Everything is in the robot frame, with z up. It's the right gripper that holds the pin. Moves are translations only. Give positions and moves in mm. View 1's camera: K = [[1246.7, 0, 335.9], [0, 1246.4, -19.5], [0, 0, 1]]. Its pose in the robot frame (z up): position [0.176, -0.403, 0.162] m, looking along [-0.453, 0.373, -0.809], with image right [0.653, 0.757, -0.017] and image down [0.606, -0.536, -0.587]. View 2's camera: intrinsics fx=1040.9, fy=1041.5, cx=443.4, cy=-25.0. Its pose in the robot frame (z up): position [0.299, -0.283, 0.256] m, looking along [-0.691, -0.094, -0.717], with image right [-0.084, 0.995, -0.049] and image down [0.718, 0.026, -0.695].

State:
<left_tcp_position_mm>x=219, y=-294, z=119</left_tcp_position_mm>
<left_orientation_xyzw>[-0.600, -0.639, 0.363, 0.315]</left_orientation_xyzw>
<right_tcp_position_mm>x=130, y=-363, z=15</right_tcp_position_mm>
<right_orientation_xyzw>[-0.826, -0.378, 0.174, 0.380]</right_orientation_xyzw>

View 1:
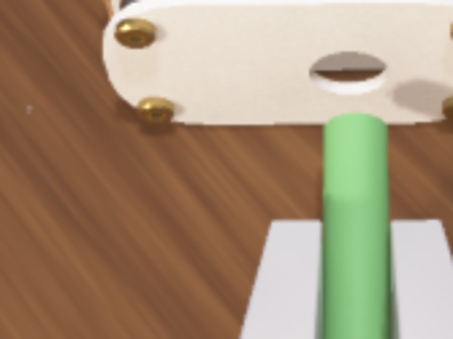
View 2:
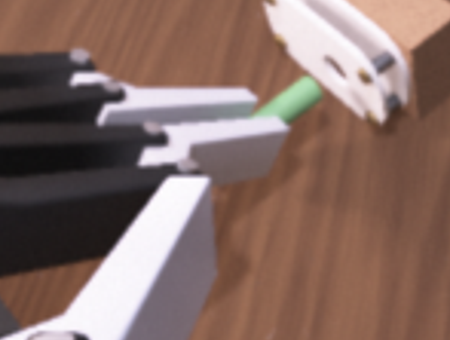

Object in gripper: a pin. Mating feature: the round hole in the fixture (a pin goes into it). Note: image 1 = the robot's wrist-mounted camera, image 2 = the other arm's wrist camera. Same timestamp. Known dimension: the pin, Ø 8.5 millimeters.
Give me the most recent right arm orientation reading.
[-0.826, -0.378, 0.174, 0.380]
